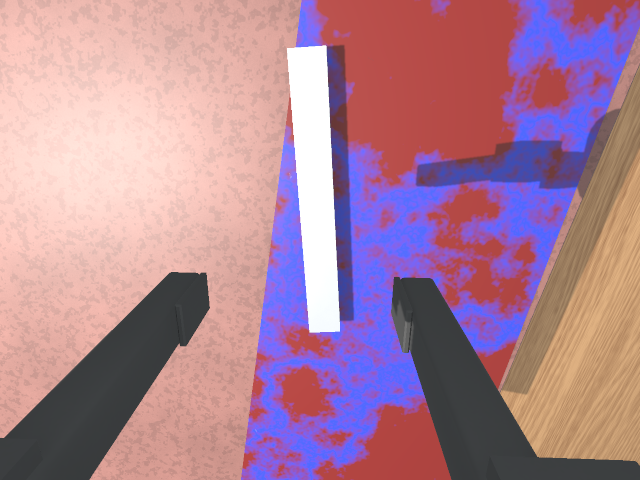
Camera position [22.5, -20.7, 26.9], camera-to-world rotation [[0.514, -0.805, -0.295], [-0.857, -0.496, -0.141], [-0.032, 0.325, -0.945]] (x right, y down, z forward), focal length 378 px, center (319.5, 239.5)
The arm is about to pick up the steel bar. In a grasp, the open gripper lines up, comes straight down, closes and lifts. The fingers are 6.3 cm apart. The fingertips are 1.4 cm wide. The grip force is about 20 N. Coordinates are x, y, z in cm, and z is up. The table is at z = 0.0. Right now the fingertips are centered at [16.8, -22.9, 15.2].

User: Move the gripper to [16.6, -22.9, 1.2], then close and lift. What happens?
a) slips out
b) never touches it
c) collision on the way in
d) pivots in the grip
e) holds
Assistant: e

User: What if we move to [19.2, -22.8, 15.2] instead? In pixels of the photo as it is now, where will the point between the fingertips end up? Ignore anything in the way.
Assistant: [333, 235]

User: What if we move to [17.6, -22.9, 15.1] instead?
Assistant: [311, 272]
